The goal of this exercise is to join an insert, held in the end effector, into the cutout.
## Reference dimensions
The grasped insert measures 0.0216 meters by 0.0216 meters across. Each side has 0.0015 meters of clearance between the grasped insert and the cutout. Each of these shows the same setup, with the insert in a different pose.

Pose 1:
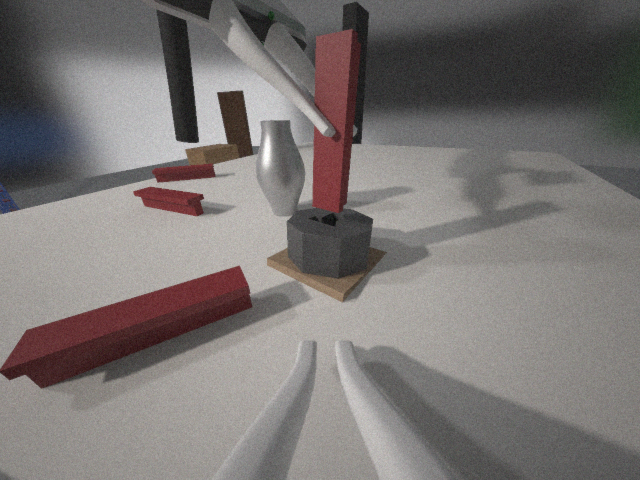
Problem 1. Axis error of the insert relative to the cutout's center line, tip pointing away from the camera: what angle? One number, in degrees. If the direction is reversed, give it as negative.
0.4
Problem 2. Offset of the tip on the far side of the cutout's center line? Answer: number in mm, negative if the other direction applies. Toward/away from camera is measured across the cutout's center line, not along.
-2.4
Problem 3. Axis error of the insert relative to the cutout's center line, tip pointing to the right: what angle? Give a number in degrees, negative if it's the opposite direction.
-0.6

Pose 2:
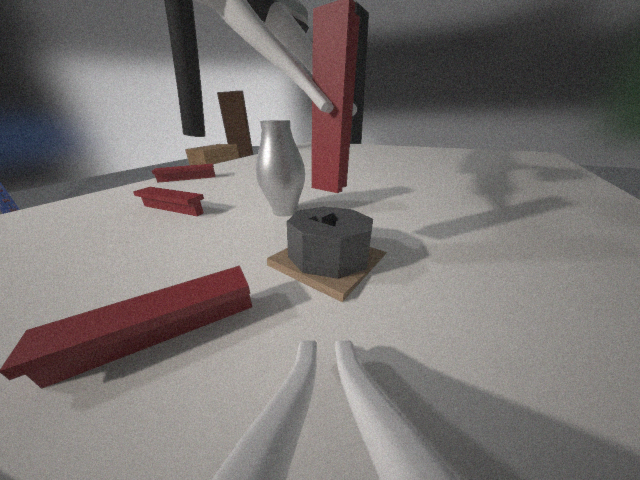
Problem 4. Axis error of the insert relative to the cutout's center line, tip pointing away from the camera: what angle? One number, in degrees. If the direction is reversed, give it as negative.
0.0
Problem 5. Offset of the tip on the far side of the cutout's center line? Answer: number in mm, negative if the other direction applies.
0.0
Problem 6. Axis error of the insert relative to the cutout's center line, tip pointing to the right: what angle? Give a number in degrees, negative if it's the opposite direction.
0.0

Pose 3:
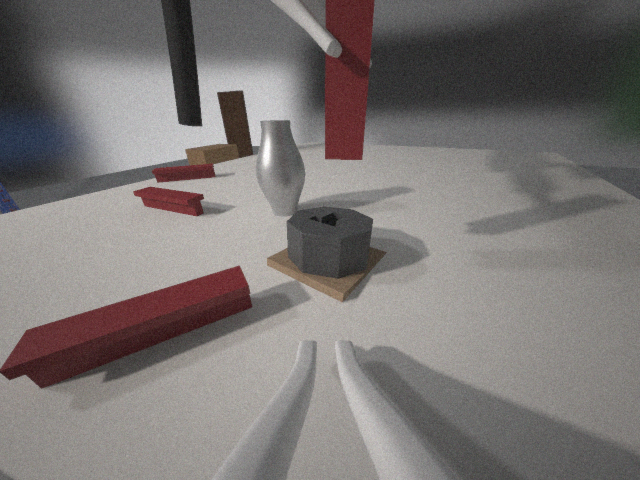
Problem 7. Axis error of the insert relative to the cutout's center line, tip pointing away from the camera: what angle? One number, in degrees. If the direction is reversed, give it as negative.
2.9
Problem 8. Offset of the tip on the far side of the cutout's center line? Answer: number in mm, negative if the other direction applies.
-10.6
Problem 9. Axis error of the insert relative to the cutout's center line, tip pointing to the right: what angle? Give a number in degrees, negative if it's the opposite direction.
1.7

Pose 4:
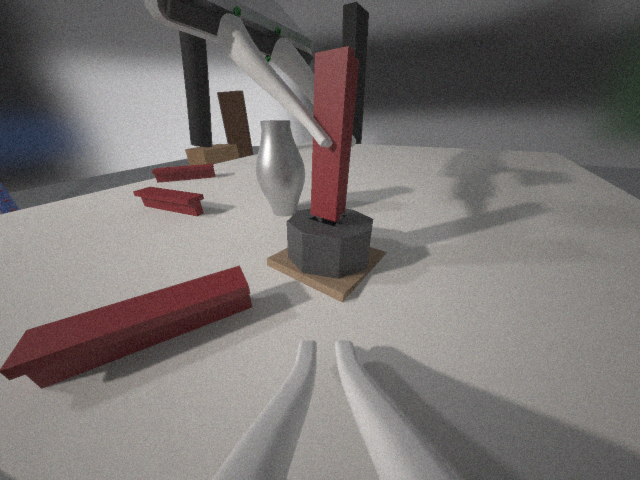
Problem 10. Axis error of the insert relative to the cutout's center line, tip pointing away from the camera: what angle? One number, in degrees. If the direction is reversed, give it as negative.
-1.2
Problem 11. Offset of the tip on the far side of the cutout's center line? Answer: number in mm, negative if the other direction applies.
-2.4
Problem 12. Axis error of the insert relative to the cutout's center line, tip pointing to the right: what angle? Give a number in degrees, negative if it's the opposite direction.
-0.9

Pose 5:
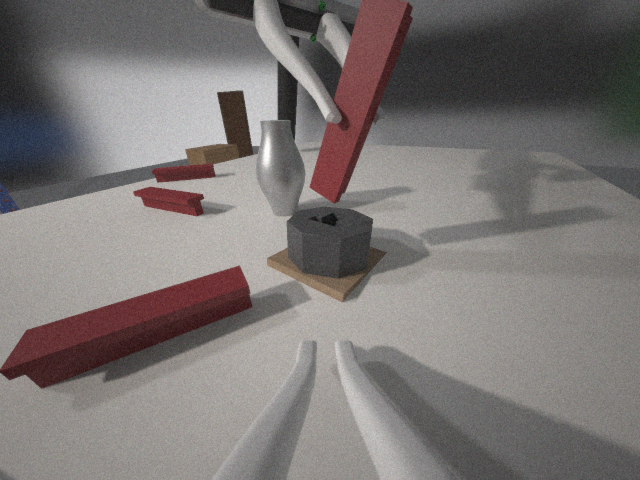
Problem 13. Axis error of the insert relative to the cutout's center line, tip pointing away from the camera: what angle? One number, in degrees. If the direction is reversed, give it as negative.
11.4
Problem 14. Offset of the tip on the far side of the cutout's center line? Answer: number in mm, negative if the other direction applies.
-6.0
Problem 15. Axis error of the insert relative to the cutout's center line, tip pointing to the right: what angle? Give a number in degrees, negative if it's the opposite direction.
-15.3
